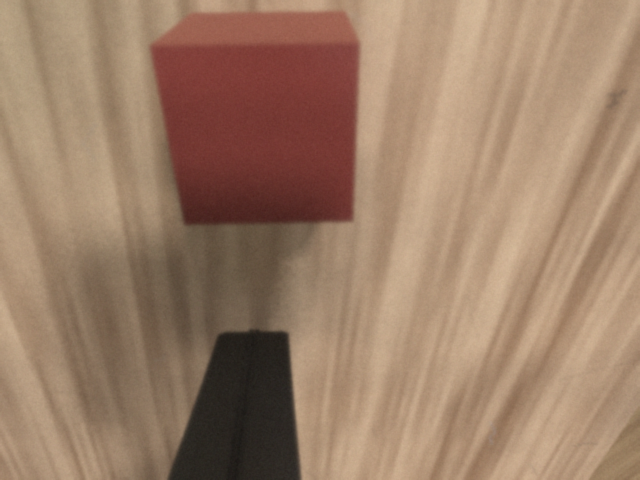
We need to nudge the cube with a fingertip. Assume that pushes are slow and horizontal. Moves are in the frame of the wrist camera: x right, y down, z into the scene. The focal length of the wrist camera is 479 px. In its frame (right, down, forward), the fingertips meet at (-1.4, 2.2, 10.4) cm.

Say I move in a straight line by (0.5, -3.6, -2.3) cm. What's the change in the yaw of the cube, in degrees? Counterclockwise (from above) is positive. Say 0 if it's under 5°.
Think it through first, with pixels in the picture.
The push goes from (255, 342) to (267, 159).
In the picture, it goes mostly up.
The center of mass is at (268, 112). Projected to the push's height, it's at (269, 108).
The push's line passes through the center of mass.
Pushing up, through the center of mass, slides it with almost no turn.
Answer: 0
